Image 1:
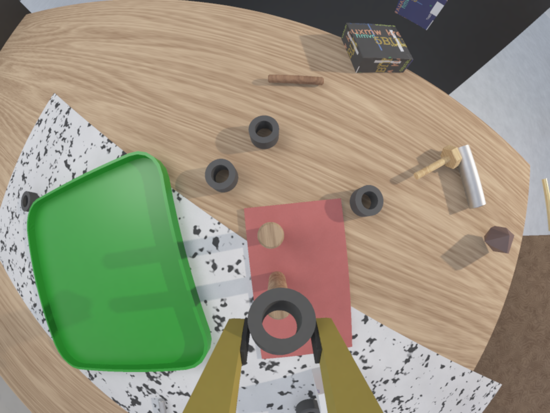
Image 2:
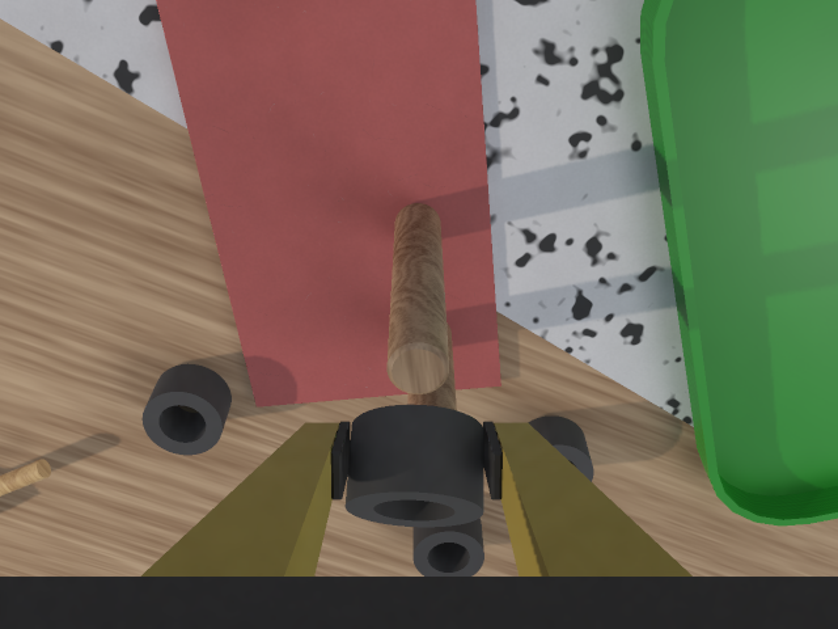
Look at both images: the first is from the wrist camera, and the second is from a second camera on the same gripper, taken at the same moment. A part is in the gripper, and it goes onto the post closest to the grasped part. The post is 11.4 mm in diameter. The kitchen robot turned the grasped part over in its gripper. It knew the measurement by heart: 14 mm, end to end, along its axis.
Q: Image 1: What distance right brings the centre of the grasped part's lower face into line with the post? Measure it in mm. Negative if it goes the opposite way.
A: 0.0

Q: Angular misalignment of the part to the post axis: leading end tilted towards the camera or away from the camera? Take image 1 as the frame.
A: Away

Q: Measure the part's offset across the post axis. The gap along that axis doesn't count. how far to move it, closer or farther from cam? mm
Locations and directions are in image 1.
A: closer, 1.3 mm

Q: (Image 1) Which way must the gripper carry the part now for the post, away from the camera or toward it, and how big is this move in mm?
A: Toward the camera, 1.3 mm.
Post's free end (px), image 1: (278,308)
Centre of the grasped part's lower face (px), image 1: (279,326)
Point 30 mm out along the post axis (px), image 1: (279,336)
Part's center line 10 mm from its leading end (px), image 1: (281,321)
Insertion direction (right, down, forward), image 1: [0.00, 0.10, 1.00]
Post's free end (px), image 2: (418,371)
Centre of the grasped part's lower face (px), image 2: (417,427)
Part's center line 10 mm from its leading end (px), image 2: (415,488)
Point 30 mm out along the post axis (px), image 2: (418,482)
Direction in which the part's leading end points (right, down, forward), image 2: [0.04, -0.89, 0.45]
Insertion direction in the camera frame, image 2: [0.00, -0.51, 0.86]
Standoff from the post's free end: 18.2 mm
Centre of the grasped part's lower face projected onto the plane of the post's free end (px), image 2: (417,365)
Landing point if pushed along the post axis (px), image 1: (278,311)

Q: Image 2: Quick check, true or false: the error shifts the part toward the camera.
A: True

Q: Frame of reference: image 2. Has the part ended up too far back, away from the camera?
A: No
